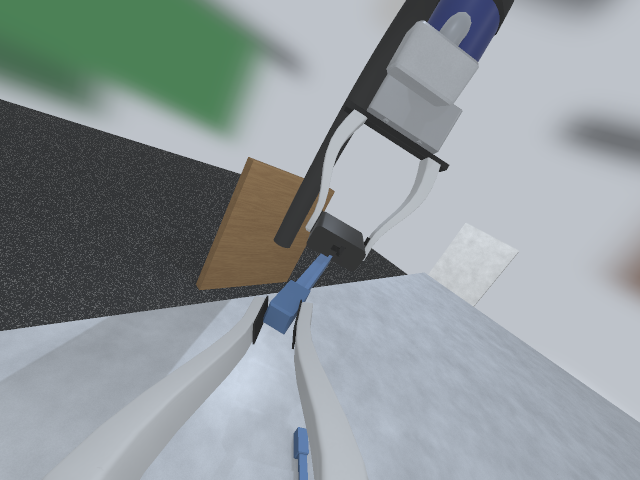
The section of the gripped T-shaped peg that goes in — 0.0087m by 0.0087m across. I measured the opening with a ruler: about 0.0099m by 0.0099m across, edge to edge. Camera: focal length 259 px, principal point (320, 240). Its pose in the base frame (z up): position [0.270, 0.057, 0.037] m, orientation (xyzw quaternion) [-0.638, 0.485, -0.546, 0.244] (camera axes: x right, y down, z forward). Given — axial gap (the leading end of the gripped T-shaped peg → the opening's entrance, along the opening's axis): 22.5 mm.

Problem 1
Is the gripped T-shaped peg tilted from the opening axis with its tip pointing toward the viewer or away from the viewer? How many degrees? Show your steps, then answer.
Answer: Tip at (324, 258)
50 mm back along its center line: (302, 286)
If it were straight, that would be at (318, 296)
The difference has a component of 6.4 px toward the viewer
At about 1.48 px/mm, that's 6.4 / 1.48 = 4.3 mm
Its back end leans asin(4.3 / 50) = 5° that way, so its tip points away from the viewer
Final answer: away, 5°

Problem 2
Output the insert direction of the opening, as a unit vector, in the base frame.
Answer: [0.99, -0.13, 0.09]

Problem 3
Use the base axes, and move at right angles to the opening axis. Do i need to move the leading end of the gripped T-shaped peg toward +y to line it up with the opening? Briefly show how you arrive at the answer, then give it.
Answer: Move to the right ≈ 8.7 mm, along [-0.16, -0.92, 0.36]
Move away from the viewer ≈ 1.8 mm, along [0.03, -0.37, -0.93]
y: 8.7 × -0.92 + 1.8 × -0.37 = -8.7 mm
Final answer: no

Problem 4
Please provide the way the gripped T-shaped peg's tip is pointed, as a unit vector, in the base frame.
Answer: [0.94, -0.34, 0.08]

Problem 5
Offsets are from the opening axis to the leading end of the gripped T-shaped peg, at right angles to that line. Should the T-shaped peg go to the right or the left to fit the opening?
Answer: It should go to the right.

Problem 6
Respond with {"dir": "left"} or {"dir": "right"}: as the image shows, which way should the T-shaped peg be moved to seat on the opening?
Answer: {"dir": "right"}

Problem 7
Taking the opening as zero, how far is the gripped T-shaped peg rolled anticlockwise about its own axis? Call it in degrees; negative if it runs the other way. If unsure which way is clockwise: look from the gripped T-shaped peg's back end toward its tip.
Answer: 6

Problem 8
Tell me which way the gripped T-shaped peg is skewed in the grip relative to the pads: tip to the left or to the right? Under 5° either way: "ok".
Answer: right

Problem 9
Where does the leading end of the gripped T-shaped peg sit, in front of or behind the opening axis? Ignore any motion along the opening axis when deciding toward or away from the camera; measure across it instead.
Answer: in front

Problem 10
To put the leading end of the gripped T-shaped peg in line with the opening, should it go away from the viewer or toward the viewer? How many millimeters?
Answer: away, 1.8 mm

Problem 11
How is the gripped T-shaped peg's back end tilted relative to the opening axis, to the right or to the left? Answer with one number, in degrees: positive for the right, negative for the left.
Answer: -11

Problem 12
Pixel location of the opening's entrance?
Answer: (337, 249)

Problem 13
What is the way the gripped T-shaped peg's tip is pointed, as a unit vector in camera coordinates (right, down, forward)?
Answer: [0.27, -0.26, 0.93]

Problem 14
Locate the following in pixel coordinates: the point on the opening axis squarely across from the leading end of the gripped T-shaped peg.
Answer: (336, 261)

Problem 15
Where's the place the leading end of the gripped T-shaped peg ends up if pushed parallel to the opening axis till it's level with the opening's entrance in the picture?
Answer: (327, 246)

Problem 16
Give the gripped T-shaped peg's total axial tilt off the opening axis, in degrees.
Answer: 12°
